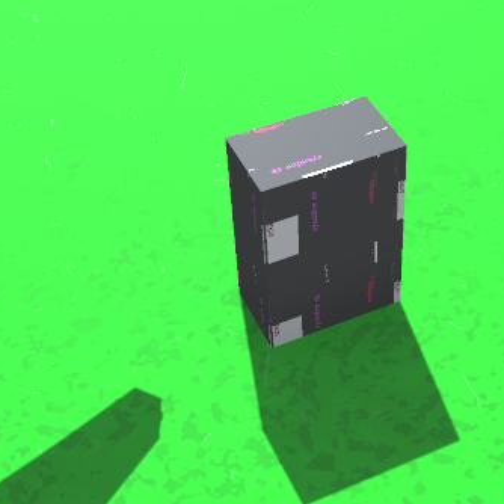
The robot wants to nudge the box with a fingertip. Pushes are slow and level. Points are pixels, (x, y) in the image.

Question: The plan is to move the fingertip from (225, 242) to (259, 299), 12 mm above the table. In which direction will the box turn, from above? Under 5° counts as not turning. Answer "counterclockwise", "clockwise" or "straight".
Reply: counterclockwise
